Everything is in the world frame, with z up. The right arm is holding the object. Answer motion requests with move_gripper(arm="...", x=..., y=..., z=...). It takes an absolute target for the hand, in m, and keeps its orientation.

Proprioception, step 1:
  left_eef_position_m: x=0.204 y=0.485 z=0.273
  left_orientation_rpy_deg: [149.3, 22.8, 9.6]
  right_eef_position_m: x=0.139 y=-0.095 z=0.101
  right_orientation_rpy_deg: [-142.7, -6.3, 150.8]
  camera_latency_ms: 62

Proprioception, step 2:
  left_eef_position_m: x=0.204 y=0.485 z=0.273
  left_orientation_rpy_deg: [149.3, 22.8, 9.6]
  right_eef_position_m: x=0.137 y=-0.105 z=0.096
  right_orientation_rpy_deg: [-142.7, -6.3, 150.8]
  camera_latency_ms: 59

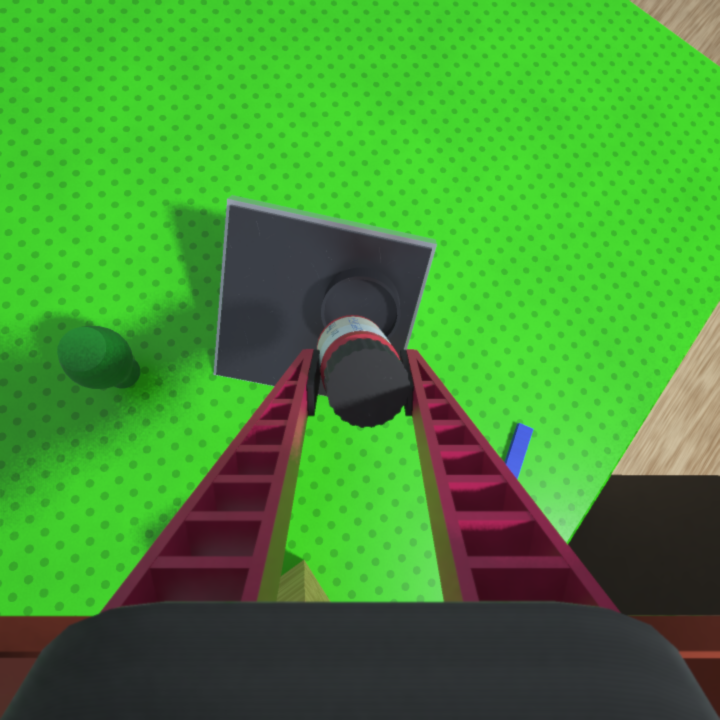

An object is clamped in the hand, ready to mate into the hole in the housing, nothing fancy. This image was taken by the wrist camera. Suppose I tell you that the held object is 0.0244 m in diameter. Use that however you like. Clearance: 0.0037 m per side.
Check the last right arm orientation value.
[-142.7, -6.3, 150.8]

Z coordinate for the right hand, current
0.096 m
